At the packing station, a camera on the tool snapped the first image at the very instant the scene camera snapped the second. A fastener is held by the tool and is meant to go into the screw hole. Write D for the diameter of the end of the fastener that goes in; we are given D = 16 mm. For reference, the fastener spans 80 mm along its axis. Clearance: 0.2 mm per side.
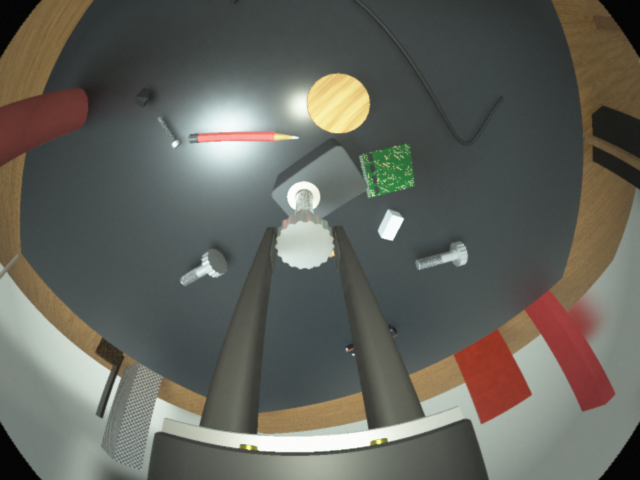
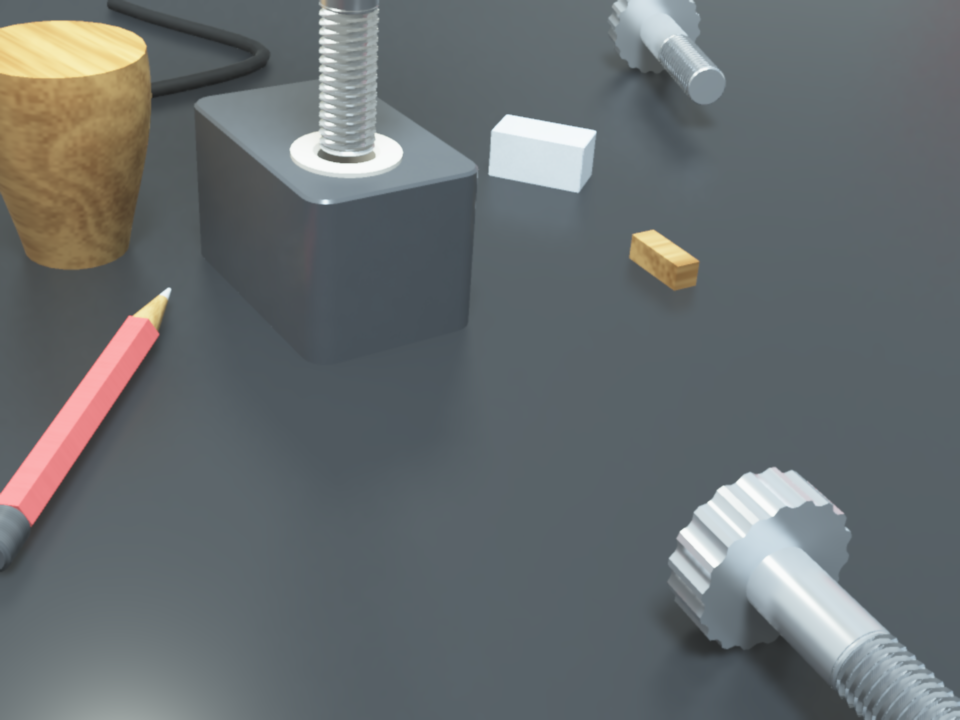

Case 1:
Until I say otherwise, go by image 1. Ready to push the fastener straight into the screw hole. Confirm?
Yes. It's lined up and straight, so slide it straight in.
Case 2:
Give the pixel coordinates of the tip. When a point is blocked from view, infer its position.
(303, 197)
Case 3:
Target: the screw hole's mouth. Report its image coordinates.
(303, 197)
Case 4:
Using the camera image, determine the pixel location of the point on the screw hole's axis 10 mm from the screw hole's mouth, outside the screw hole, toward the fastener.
(303, 201)
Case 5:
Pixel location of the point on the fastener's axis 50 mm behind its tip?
(304, 223)
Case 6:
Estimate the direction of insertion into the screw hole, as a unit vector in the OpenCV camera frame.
[-0.07, -0.55, 0.83]
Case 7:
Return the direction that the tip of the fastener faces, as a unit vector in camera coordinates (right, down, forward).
[-0.07, -0.55, 0.83]
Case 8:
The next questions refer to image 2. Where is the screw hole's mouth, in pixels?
(346, 150)
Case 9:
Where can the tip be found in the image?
(347, 146)
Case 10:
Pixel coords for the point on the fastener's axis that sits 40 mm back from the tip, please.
(349, 4)
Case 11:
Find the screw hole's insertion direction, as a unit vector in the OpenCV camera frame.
[-0.06, 0.85, 0.52]
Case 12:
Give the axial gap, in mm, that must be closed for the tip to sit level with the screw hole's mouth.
1.2 mm
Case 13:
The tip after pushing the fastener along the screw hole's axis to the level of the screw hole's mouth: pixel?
(347, 150)
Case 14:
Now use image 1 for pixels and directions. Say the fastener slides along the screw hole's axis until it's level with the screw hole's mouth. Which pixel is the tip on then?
(303, 197)
